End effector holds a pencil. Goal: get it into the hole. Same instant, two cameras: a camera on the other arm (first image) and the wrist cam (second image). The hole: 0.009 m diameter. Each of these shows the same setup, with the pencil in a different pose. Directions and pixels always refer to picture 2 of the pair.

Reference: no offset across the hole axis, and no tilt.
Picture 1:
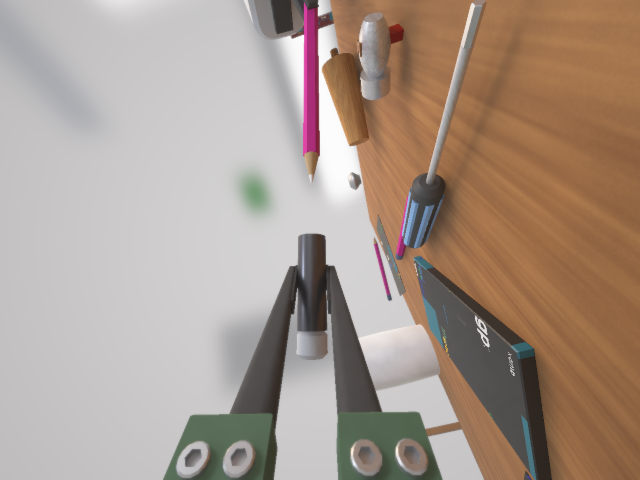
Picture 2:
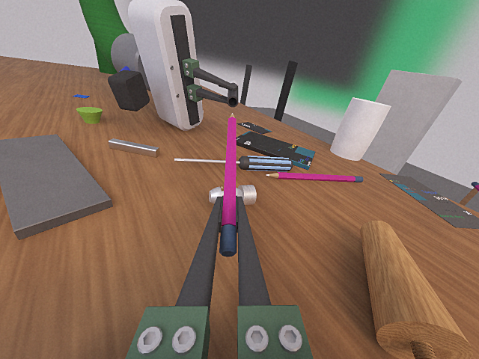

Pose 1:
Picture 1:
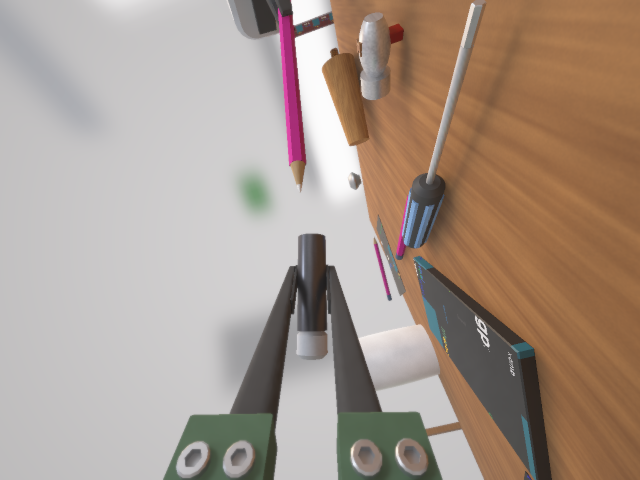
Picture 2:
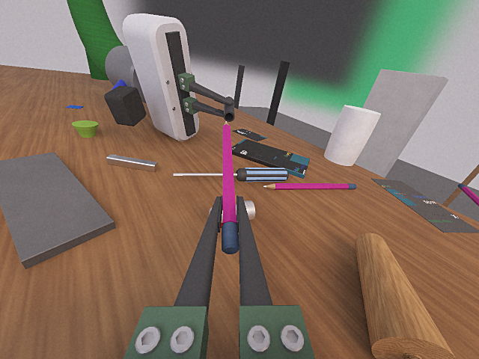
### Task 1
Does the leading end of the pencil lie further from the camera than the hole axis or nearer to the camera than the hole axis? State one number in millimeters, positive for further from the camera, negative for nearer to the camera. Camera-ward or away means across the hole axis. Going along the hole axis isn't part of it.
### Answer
-5

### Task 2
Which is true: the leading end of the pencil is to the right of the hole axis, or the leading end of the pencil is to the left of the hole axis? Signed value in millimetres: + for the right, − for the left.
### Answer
-3
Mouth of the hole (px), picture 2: (229, 116)
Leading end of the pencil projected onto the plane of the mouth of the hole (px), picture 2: (226, 112)
